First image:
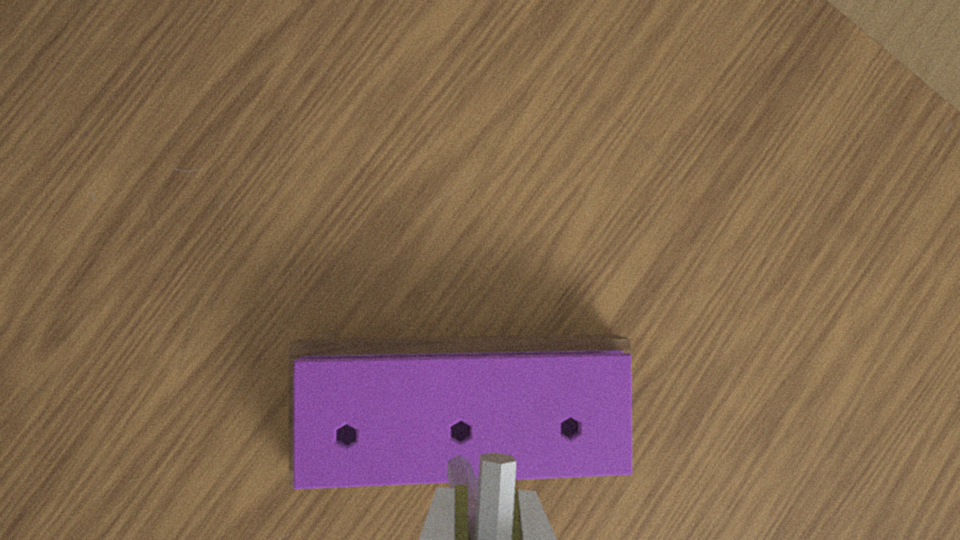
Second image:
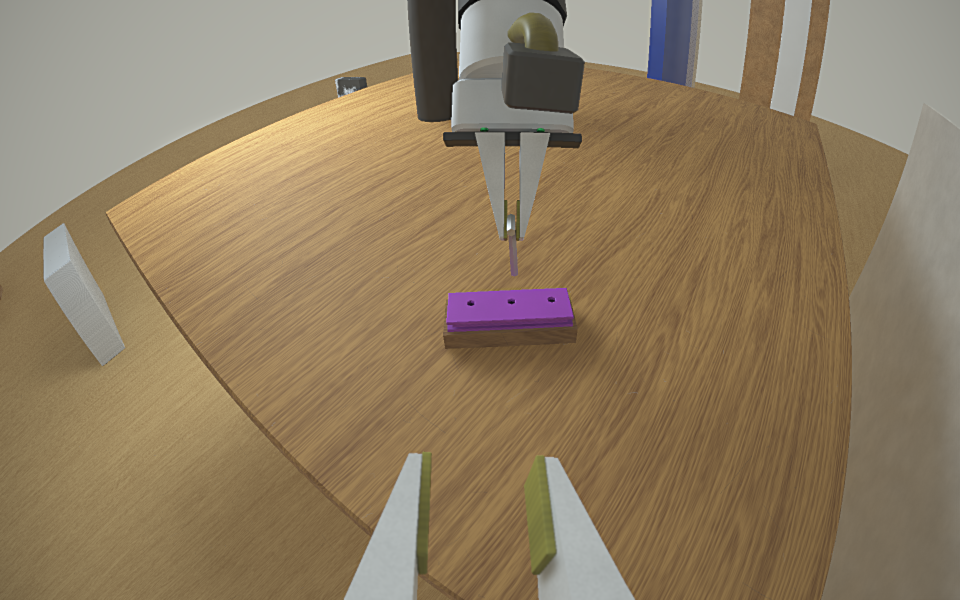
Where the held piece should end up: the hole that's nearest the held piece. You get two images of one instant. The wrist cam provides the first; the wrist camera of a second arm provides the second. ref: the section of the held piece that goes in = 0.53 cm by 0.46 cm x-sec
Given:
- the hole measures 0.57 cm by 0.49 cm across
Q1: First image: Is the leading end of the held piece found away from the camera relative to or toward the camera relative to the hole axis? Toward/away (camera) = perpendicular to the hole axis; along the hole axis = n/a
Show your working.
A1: The first image: tip at (458, 466), hole at (460, 432)
The second image: tip at (514, 274), hole at (511, 301)
Let g be the gap along the axis, d the offset away from the first image's camera, and s the offset to the right in the first image
s ≈ -2.5 mm
In the first image it looks 6.4 mm out along the axis: 0.27 g + 0.96 d + 0.03 s = 6.4
In the second image it looks 17.4 mm out along the axis: 0.76 g + 0.63 d - 0.19 s = 17.4
Solving: g = 21.7 mm, d = 0.6 mm
Answer: away
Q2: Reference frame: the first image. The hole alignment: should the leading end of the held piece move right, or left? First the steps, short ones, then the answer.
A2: Tip at (458, 466), hole at (460, 432)
Gap along the axis ≈ 21.8 mm
Pushed straight in, it lands at (451, 438)
Its miss has a component of 10.3 px left
Scale that way ≈ 4.13 px/mm
Offset = 10.3 / 4.13 = 2.5 mm
Answer: right
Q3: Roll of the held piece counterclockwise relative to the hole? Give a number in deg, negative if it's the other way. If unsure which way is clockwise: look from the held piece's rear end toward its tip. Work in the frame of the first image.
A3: -4
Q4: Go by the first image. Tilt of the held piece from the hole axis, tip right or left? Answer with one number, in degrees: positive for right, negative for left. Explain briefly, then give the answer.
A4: Tip at (458, 466)
30 mm back along its center line: (479, 529)
If it were straight, that would be at (471, 529)
The difference has a component of 7.4 px right
At about 6.52 px/mm, that's 7.4 / 6.52 = 1.1 mm
Its rear end leans asin(1.1 / 30) = 2° that way, so its tip points left
Answer: -2
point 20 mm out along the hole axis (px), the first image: (468, 457)
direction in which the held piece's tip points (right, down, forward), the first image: [-0.15, 0.01, 0.99]
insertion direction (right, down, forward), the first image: [-0.11, 0.02, 0.99]
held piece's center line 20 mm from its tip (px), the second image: (513, 248)
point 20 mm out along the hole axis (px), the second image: (511, 277)
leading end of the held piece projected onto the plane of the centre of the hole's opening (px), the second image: (514, 299)
